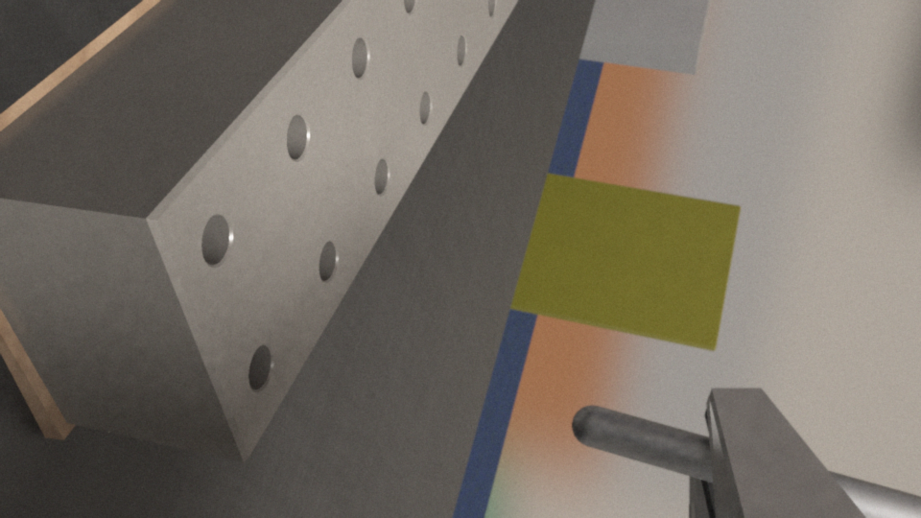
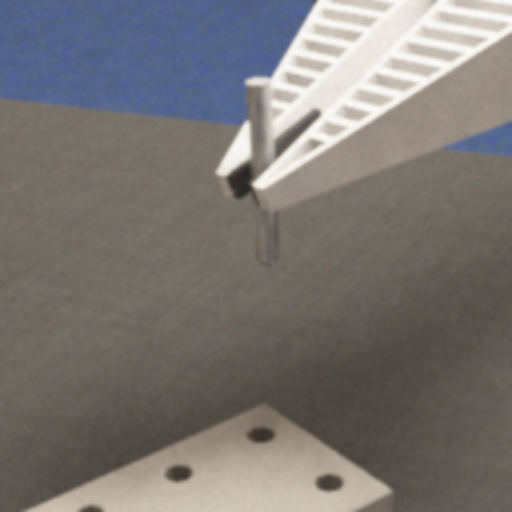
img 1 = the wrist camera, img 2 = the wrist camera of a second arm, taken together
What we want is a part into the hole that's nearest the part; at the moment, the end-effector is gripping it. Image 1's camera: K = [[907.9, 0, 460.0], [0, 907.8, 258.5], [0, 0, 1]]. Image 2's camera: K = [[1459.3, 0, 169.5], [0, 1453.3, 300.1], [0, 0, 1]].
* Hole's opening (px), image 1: (261, 367)
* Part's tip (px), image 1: (572, 420)
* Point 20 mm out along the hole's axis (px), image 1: (395, 393)
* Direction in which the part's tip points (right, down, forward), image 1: [-0.94, -0.23, 0.24]
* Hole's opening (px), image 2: (260, 434)
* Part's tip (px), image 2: (268, 264)
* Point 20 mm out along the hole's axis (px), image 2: (259, 358)
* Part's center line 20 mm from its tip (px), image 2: (263, 173)
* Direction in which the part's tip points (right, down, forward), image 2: [0.08, 0.92, 0.40]
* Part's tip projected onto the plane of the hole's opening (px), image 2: (270, 437)
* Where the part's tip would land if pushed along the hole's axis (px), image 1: (254, 361)
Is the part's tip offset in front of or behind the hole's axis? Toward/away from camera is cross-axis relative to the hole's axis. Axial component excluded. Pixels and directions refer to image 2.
In front
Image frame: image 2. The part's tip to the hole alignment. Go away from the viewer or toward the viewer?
Away
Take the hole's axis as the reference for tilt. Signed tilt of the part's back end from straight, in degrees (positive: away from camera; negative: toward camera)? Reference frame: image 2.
+6°
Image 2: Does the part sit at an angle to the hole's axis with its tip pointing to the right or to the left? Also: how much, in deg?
2 degrees right
